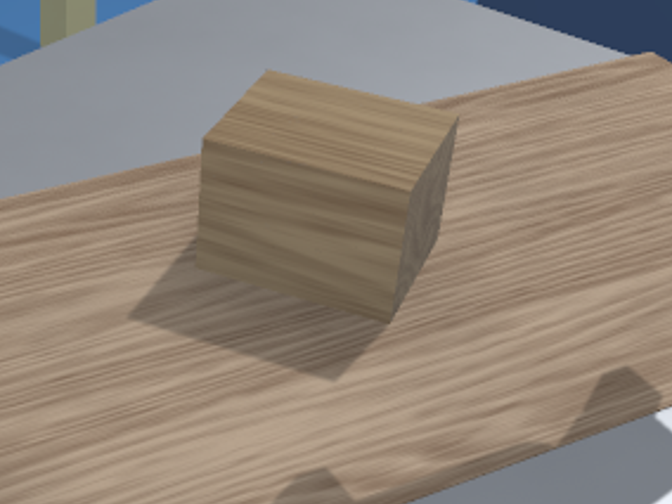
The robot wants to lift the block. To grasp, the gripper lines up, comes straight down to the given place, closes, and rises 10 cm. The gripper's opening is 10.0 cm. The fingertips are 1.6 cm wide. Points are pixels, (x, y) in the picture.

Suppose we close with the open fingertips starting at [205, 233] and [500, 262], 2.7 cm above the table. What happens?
It slips out as the fingers close.
